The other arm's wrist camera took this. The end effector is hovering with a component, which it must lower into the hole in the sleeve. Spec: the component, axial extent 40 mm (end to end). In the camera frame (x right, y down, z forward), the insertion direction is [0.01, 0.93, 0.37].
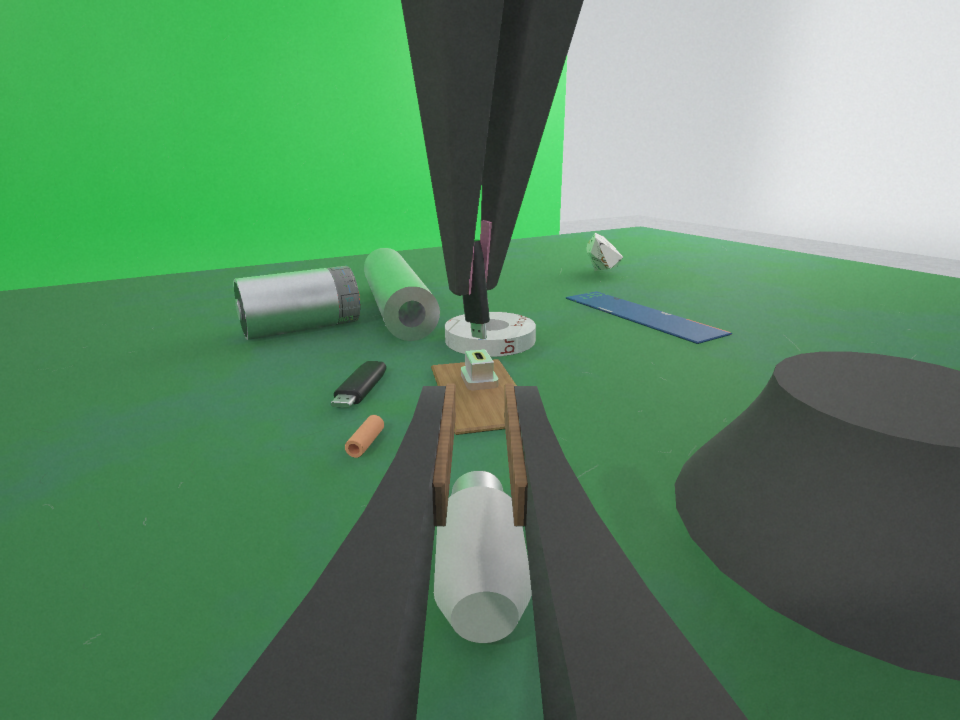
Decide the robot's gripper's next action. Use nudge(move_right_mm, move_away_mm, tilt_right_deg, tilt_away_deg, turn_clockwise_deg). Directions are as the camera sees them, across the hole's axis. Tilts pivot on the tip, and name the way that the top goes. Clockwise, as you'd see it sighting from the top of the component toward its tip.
nudge(-0.3, 1.2, 5, -3, 30)
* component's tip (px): x=479, y=337
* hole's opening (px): x=478, y=356
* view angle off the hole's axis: 69°
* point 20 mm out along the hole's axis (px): x=478, y=310
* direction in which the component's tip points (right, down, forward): [0.10, 0.94, 0.32]
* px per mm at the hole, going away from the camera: 0.8
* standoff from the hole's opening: 8.8 mm
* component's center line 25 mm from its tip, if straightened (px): x=478, y=278
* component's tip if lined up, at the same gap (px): x=478, y=336
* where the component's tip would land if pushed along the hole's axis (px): x=479, y=357
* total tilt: 6°
